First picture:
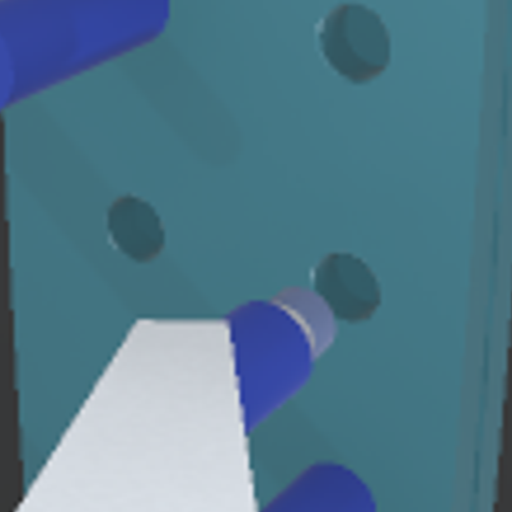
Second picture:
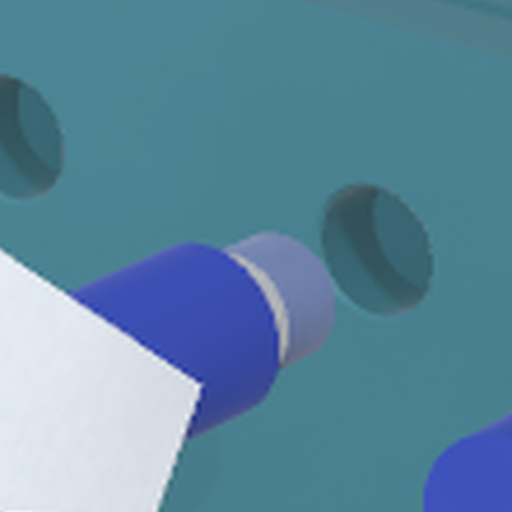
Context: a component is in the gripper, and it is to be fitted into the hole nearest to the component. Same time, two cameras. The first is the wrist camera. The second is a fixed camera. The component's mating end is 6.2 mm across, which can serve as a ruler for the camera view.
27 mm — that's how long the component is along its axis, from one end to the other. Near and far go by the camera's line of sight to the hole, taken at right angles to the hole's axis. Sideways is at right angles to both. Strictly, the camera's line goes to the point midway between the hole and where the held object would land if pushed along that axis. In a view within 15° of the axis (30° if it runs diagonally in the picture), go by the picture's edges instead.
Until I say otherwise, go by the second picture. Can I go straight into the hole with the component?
Yes. It's lined up and straight, so guide it straight in.
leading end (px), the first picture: [304, 319]
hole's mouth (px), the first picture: [344, 288]
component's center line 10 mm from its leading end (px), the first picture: [241, 369]
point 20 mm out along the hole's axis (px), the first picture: [220, 385]
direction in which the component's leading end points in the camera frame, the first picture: [0.51, -0.26, 0.82]
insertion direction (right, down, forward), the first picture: [0.51, -0.26, 0.82]
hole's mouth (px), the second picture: [373, 253]
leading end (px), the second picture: [284, 294]
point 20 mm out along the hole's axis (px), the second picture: [109, 375]
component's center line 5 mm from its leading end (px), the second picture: [218, 324]
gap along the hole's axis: 7 mm
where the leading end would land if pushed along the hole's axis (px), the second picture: [373, 252]
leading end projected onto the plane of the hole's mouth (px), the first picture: [344, 288]
